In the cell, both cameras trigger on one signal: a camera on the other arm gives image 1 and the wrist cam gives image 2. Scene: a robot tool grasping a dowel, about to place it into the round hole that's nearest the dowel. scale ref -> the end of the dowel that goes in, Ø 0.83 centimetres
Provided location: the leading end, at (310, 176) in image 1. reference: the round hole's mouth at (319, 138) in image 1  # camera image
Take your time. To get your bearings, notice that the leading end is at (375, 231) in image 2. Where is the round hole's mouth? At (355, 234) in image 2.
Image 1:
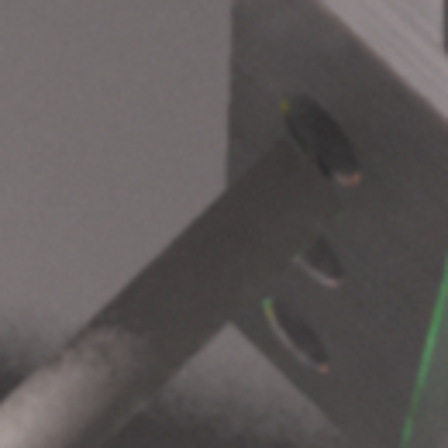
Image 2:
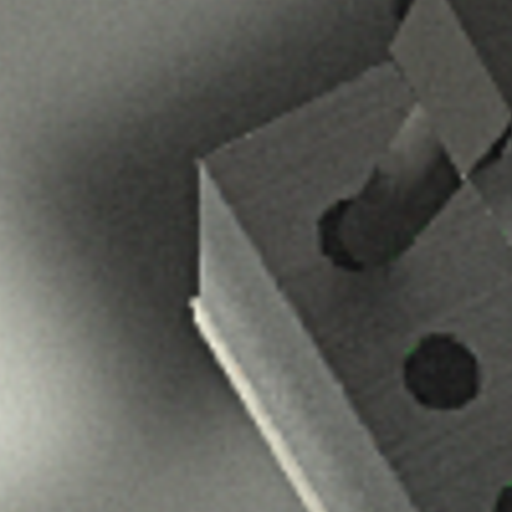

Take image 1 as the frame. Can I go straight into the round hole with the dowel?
No. Swing the dowel's tail end 4 degrees up in the image and 10 degrees closer to the camera, pivoting on its leading end. Shift the dowel 1.9 mm up in the image and 1.0 mm closer to the camera. Then push it straight in.
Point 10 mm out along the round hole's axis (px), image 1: (233, 210)
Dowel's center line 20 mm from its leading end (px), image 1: (140, 339)
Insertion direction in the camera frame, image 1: [0.73, -0.65, 0.21]
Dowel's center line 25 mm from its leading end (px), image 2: (421, 170)
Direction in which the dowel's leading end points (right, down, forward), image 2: [-0.09, 0.12, 0.99]
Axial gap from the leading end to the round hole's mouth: 2.4 mm
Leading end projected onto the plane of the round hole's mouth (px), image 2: (373, 240)
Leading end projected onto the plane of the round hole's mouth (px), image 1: (330, 159)

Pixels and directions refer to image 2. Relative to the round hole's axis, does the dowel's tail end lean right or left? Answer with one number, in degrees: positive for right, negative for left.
7
